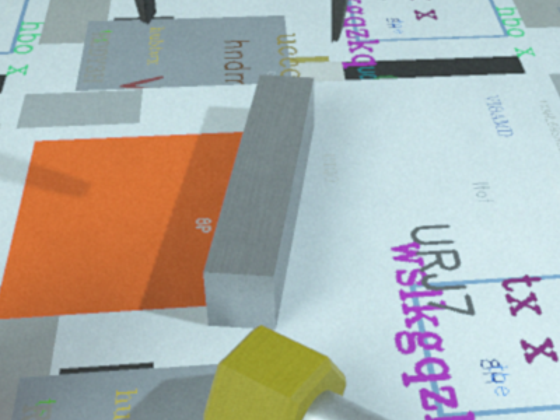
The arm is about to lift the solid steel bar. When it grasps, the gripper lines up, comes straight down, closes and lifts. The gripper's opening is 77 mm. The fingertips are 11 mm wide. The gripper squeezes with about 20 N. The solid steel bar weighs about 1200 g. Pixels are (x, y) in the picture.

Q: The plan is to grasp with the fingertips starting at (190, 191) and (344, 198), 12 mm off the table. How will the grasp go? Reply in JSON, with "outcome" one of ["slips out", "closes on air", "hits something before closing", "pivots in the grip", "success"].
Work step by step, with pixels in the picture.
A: Way in: clear.
The fingers overlap it by 20 mm from their tips.
Width at the pads: 29 mm
Once gripped, the pads press on it head-on.
Weight: about 1200 g
Center of mass: (266, 188), 1 mm horizontally from the middle of where it's gripped
The pads can hold that.
Answer: {"outcome": "success"}
